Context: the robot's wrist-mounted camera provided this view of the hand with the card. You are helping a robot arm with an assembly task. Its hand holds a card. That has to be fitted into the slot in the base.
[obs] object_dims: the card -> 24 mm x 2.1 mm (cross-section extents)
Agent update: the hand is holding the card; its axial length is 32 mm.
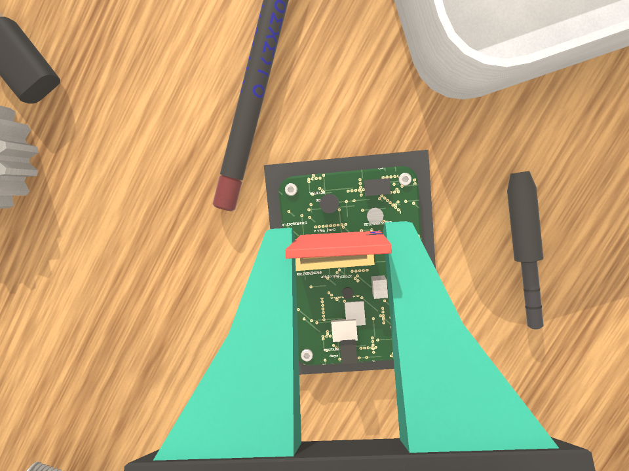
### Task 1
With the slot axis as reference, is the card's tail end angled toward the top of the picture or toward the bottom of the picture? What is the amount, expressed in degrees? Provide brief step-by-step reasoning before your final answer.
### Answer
Leading end at x=340, y=236
30 mm back along its center line: x=338, y=250
If it were straight, that would be at x=340, y=249
The difference has a component of 0.9 px toward the bottom of the picture
At about 4.3 px/mm, that's 0.9 / 4.3 = 0.2 mm
Its tail end leans asin(0.2 / 30) = 0° that way
So: 0°

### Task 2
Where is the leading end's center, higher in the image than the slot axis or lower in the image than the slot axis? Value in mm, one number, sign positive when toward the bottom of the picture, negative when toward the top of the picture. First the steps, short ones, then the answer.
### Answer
Leading end at x=340, y=236, slot at x=333, y=256
Gap along the axis ≈ 34.7 mm
Pushed straight in, it lands at x=340, y=226
Its miss has a component of 29.4 px toward the top of the picture
Scale that way ≈ 2.57 px/mm
Offset = 29.4 / 2.57 = 11.4 mm
So: -11.4

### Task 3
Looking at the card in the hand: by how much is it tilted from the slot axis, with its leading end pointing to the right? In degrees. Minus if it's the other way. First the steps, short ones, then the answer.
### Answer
Leading end at x=340, y=236
30 mm back along its center line: x=338, y=250
If it were straight, that would be at x=340, y=249
The difference has a component of 2.2 px to the left
At about 4.35 px/mm, that's 2.2 / 4.35 = 0.5 mm
Its tail end leans asin(0.5 / 30) = 1° that way, so its leading end points to the right
So: +1
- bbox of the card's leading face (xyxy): [300, 230, 380, 241]
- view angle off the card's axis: 6°
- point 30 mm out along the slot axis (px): x=331, y=270
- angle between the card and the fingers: 66°
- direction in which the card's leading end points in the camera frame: [0.07, -0.11, 0.99]
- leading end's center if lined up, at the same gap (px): x=331, y=273
